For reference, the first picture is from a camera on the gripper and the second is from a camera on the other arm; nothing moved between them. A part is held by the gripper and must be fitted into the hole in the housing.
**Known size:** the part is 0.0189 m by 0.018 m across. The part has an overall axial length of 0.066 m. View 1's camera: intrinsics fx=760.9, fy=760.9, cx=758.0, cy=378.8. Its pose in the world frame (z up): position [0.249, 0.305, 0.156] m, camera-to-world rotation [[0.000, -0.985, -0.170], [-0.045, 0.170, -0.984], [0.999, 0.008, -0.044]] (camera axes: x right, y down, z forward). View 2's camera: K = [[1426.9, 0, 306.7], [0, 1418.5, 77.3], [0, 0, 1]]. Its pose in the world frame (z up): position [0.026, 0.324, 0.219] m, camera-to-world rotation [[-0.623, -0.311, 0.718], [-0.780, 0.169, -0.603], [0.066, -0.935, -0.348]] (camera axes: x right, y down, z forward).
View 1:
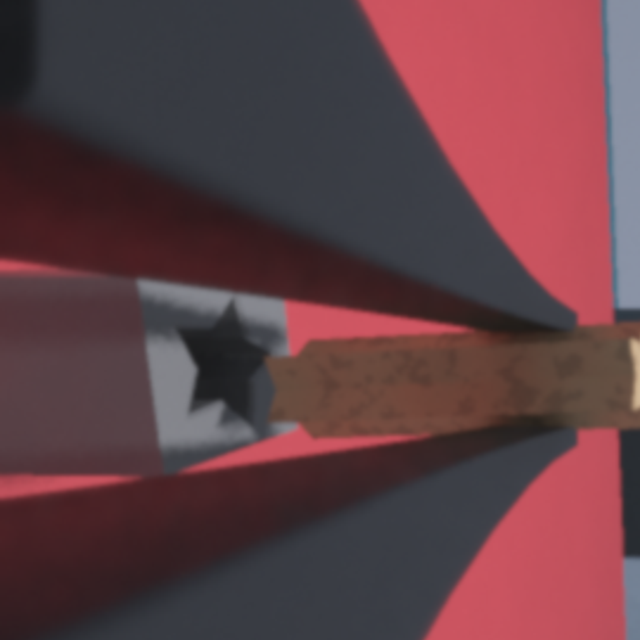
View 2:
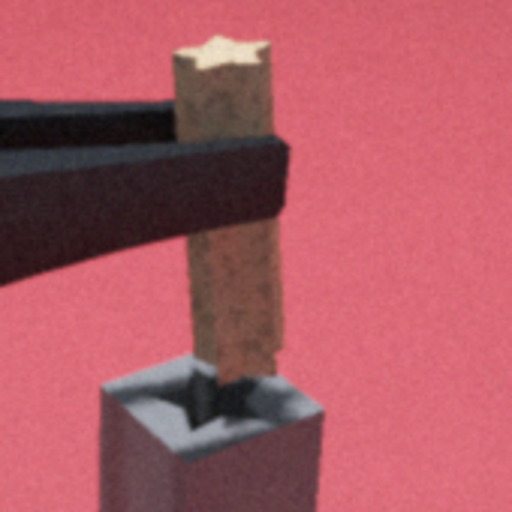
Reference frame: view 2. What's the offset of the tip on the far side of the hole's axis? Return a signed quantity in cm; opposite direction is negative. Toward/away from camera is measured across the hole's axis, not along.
-0.2
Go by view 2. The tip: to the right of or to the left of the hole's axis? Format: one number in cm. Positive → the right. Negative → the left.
0.6
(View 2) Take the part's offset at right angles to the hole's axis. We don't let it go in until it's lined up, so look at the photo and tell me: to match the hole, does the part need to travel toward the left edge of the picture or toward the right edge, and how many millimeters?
Toward the left edge, 6 mm
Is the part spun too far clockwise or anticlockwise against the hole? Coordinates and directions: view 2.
clockwise
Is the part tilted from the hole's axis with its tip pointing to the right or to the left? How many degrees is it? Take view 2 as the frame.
Right, 6°
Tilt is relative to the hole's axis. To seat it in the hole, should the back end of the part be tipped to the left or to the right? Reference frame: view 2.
right
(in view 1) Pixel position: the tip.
(298, 389)
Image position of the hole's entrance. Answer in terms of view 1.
(228, 363)
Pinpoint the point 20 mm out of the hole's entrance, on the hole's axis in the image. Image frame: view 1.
(336, 363)
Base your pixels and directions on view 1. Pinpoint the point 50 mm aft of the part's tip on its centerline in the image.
(556, 378)
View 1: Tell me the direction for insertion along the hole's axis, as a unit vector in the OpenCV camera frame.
[-1.00, -0.01, 0.04]
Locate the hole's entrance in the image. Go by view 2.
(211, 396)
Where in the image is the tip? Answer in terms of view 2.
(242, 360)
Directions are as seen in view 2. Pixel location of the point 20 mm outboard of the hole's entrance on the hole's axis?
(216, 311)
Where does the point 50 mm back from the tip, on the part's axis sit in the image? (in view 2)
(228, 132)
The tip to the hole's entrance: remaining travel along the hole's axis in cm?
1.0 cm
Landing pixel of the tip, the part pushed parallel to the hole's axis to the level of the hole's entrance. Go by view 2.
(239, 404)
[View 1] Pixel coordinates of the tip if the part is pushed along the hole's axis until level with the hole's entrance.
(244, 389)
